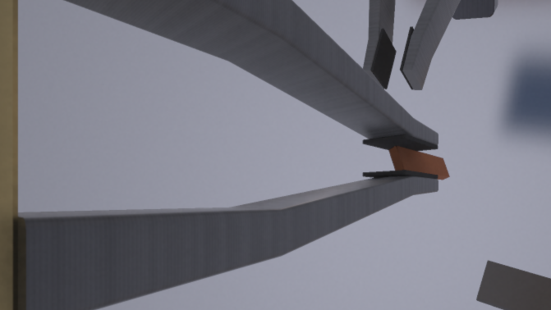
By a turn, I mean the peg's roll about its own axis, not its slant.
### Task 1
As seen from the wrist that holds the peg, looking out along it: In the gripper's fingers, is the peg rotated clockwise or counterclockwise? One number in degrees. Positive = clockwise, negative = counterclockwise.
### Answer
-21
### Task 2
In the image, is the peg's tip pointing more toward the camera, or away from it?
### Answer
away
